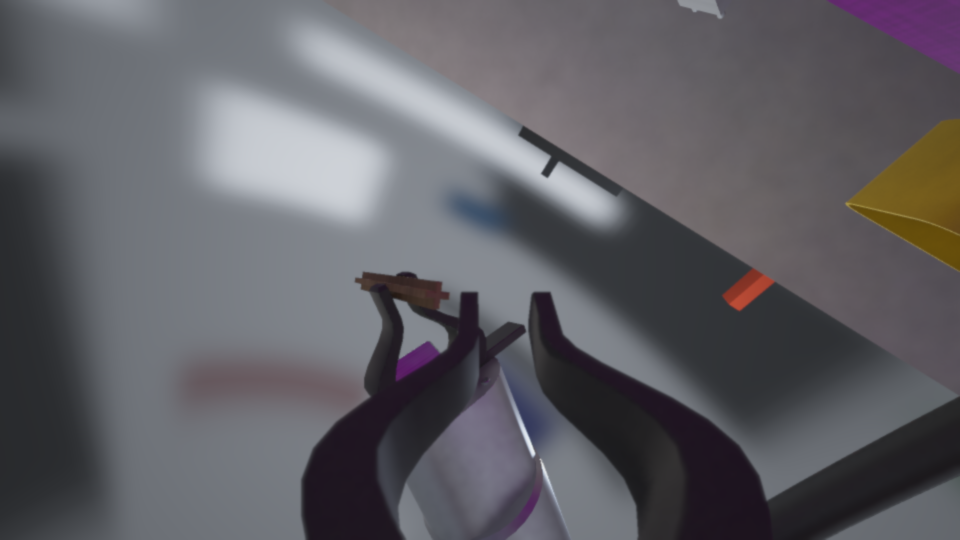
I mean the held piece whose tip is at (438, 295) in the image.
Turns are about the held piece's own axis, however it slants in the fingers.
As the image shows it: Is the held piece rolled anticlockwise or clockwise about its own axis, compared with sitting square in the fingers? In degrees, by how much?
31° clockwise
